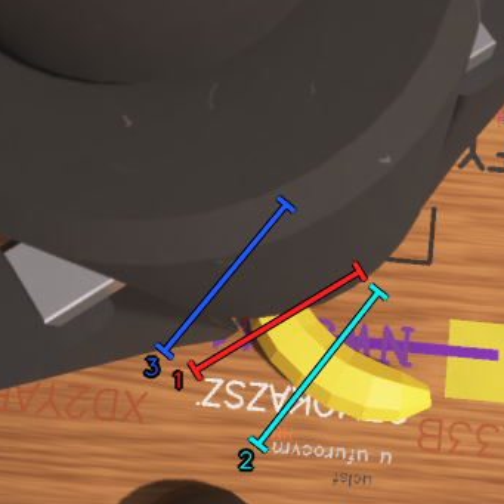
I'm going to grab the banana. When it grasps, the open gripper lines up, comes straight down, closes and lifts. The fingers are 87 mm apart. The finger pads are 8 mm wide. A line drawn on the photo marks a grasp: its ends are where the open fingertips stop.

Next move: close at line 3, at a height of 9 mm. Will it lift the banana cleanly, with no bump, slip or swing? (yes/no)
no
